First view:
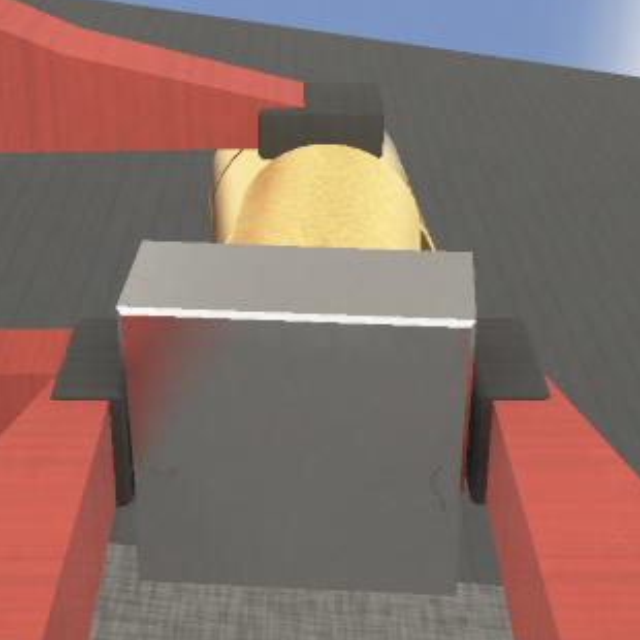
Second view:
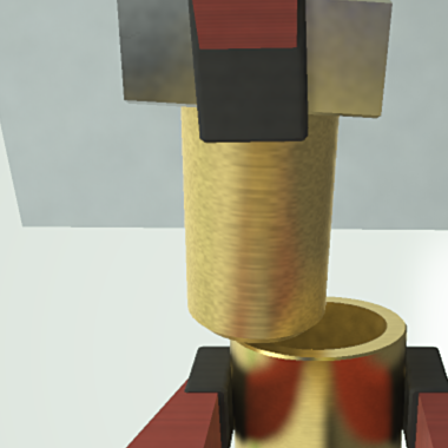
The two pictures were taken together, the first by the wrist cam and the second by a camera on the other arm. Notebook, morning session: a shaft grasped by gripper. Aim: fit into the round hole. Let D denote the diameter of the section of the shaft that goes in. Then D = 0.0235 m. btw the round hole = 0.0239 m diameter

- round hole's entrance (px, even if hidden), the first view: (328, 289)
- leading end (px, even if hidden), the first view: (329, 221)
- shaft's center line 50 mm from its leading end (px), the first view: (298, 444)
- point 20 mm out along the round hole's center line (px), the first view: (343, 360)
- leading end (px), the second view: (256, 314)
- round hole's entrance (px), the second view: (318, 323)
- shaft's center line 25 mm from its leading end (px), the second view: (259, 173)
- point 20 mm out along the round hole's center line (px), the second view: (318, 209)
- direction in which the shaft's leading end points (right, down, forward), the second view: [-0.06, 0.85, 0.52]
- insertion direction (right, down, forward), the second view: [0.00, 0.92, 0.39]
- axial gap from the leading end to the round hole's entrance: 2 mm
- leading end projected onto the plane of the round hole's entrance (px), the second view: (257, 323)
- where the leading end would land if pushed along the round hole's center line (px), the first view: (328, 216)
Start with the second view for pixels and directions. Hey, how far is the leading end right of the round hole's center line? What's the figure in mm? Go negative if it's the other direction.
-11
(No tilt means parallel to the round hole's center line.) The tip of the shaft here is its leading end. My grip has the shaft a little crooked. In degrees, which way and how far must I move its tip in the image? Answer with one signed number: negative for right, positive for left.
-3°
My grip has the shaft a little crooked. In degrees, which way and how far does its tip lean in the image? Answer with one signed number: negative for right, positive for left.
3°
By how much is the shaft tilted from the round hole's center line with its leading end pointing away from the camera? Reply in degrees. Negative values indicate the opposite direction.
9
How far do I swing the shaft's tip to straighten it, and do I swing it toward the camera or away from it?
9°, toward the camera
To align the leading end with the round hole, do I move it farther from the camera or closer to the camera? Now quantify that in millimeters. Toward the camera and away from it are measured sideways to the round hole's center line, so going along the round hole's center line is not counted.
0 mm
